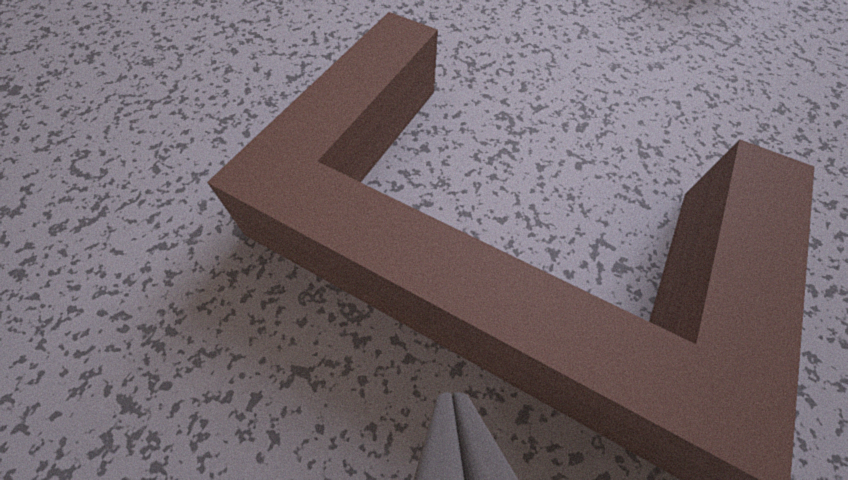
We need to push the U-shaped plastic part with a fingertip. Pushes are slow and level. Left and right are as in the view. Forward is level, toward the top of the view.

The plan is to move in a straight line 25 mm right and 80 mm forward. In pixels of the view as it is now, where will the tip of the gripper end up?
(514, 156)

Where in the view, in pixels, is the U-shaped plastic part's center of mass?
(495, 233)

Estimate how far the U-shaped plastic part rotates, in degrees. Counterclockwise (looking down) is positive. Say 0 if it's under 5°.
0
